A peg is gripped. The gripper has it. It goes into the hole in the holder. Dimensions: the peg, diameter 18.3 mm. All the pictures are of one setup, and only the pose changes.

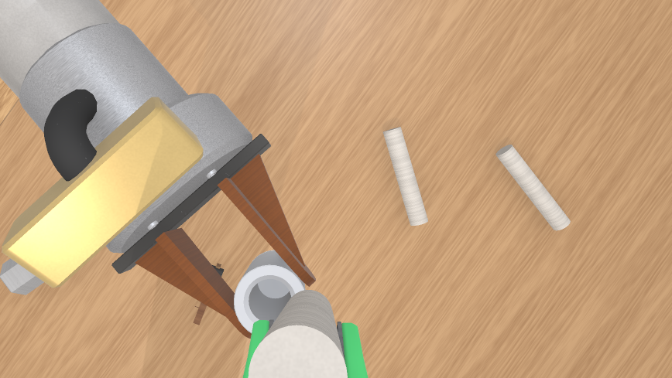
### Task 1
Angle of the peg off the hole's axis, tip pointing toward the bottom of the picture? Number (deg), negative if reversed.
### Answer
8
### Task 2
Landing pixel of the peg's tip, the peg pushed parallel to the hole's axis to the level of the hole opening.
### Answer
[307, 301]

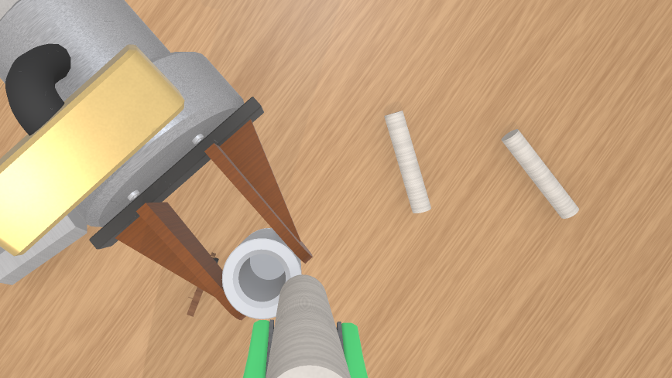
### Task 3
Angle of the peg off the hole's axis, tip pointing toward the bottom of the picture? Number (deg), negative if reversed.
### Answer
0
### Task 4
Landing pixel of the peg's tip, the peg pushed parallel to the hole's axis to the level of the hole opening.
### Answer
[303, 298]

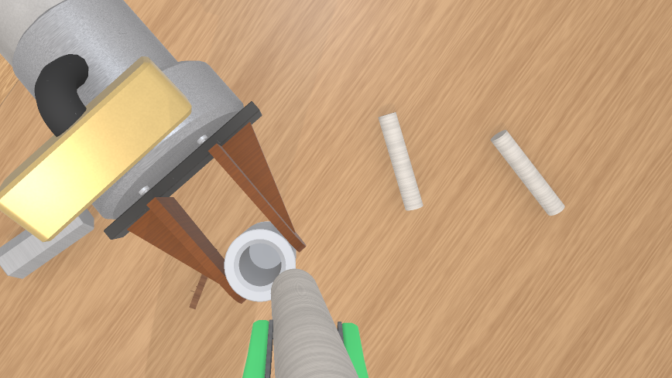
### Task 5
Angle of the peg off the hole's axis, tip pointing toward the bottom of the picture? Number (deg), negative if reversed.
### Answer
-3
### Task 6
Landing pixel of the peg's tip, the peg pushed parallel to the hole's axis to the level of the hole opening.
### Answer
[294, 281]

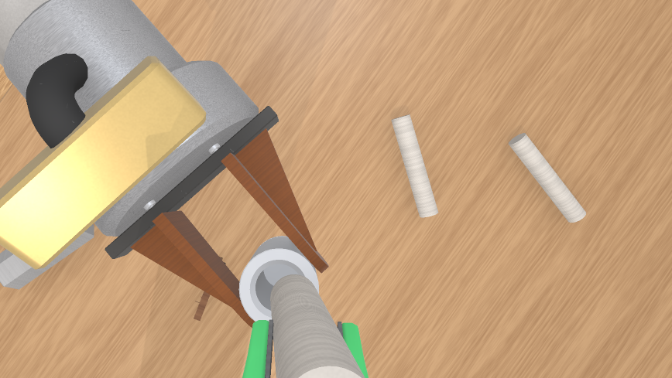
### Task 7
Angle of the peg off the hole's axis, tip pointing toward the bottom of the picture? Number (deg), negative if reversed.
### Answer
0
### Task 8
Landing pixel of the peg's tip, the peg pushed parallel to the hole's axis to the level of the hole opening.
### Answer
[294, 297]

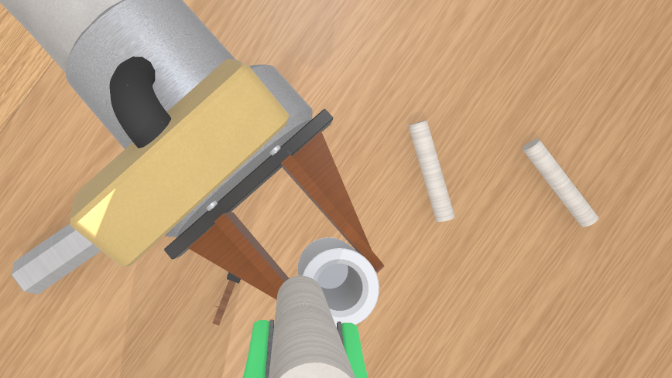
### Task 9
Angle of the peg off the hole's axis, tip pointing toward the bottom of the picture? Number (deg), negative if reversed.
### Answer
0
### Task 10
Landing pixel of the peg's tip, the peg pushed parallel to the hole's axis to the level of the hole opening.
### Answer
[300, 297]

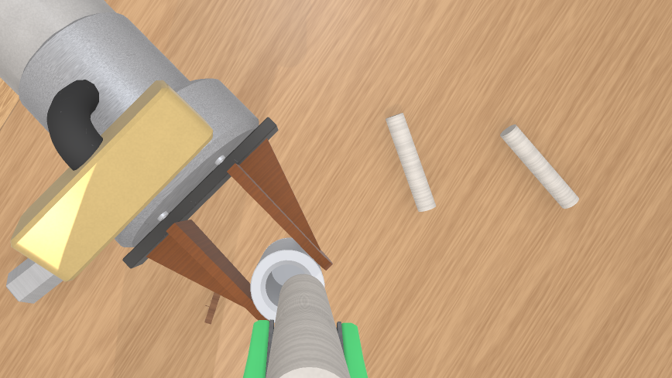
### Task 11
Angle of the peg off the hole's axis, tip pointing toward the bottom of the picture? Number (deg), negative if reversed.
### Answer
0
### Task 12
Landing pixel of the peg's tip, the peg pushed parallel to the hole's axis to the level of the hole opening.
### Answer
[302, 289]

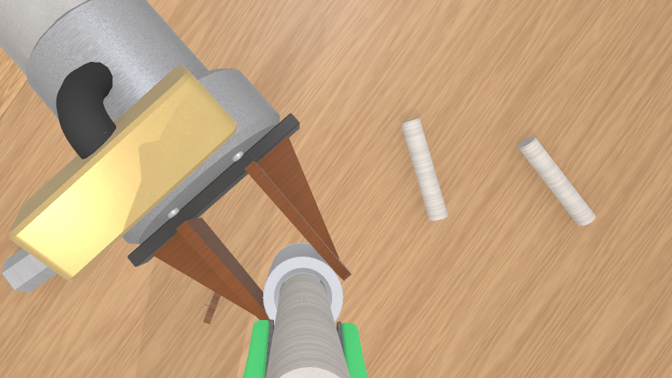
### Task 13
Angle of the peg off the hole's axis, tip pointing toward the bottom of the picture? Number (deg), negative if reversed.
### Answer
0
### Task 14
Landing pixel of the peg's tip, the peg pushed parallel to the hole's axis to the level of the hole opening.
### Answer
[303, 297]

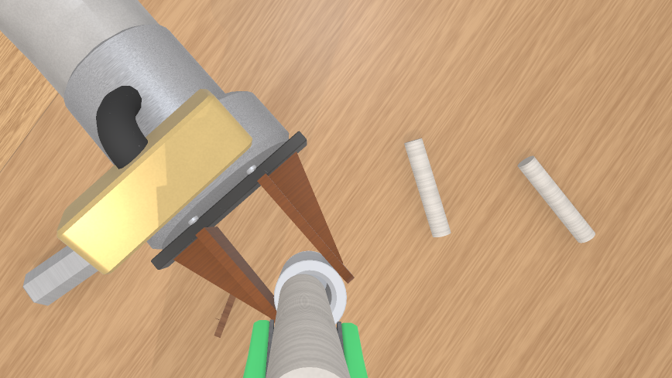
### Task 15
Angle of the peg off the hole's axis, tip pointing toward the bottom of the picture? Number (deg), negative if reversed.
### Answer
-3
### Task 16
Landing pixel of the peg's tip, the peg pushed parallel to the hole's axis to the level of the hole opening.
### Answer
[303, 289]
